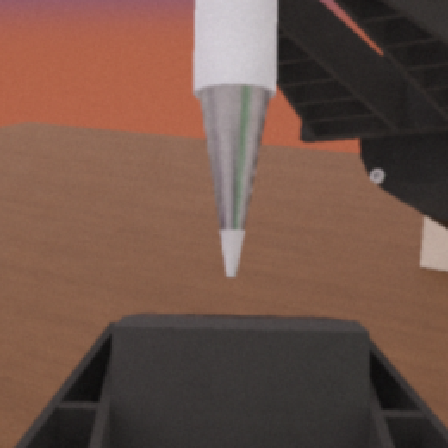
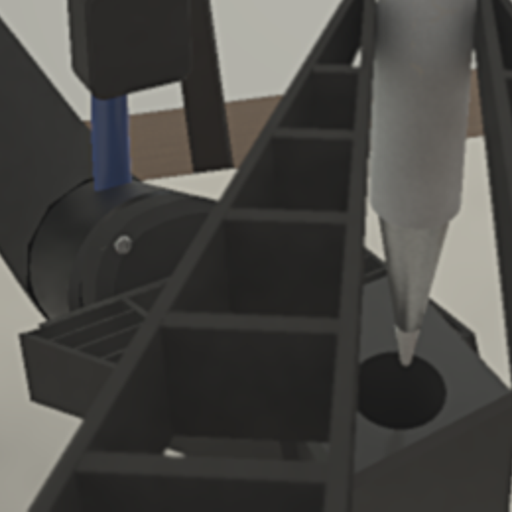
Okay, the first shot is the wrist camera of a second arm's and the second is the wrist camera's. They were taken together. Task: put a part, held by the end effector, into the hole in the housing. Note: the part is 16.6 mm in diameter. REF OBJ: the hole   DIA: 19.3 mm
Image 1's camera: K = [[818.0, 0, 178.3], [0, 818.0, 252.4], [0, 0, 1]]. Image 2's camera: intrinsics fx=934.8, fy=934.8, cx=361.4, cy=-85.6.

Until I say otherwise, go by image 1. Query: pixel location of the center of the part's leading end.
(231, 277)

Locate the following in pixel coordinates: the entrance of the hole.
(233, 315)

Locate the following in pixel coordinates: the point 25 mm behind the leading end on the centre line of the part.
(233, 152)

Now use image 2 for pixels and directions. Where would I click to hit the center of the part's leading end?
(405, 361)

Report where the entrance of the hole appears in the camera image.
(397, 388)

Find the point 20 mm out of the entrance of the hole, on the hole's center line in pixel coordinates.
(402, 306)

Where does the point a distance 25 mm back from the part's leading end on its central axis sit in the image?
(411, 254)

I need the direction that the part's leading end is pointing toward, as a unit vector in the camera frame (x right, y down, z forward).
[-0.03, 0.95, 0.32]

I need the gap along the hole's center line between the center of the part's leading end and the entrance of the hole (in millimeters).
7.6

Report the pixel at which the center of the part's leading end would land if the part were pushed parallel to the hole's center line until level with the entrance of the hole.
(403, 392)

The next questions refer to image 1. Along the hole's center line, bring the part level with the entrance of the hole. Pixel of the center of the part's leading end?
(230, 315)

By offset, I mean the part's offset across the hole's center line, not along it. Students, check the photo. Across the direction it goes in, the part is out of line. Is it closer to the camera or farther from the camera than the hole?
Farther

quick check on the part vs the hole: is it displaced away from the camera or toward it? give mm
away from the camera, 1.4 mm

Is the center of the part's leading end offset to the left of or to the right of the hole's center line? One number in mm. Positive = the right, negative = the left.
-0.6
